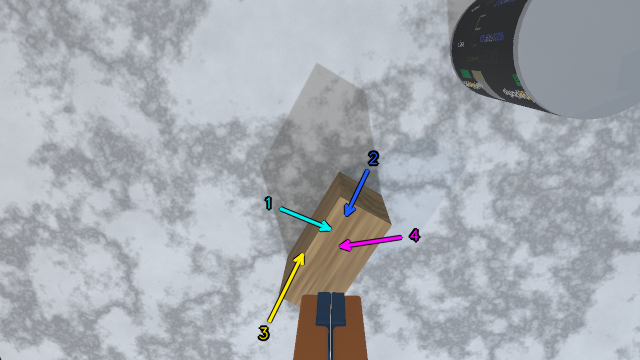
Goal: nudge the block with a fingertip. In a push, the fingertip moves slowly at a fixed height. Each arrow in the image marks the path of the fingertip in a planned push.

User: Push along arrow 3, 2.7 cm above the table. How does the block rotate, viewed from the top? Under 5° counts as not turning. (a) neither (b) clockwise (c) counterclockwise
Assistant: b
